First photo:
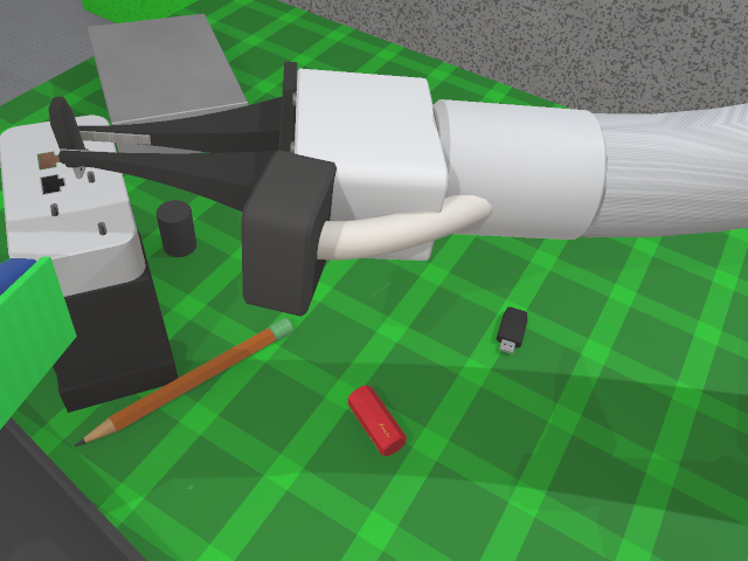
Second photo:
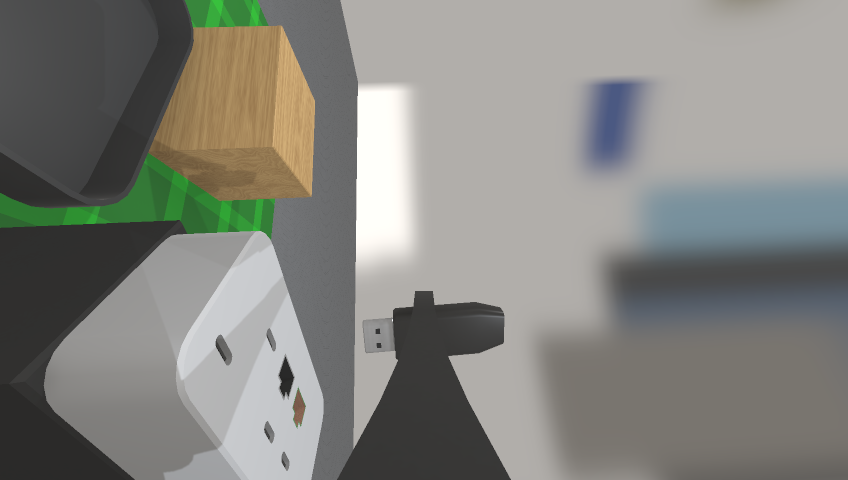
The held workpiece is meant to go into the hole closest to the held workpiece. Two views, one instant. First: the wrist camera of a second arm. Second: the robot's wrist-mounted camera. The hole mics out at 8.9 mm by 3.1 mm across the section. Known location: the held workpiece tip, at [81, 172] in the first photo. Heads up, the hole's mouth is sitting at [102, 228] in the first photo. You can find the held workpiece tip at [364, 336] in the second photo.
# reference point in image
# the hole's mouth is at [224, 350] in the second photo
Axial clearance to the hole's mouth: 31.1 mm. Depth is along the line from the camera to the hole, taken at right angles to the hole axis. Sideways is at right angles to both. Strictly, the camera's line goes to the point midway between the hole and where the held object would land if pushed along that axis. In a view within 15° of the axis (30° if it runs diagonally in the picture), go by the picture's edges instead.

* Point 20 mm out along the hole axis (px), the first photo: [92, 193]
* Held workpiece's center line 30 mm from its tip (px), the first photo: [58, 109]
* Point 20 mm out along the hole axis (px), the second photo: [314, 345]
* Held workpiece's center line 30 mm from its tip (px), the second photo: [490, 326]
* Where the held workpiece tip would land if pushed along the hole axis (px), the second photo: [227, 344]
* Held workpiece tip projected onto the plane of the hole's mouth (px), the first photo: [98, 229]
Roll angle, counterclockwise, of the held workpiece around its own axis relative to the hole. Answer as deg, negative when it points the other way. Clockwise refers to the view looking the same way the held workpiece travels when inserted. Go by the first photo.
-19.4
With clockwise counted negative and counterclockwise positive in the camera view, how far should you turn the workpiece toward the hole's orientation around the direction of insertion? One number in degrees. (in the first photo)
+19.4°
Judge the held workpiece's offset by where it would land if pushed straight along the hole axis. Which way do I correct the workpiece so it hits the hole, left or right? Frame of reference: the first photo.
right
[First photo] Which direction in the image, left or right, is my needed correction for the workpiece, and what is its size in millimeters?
Right, 1.7 mm
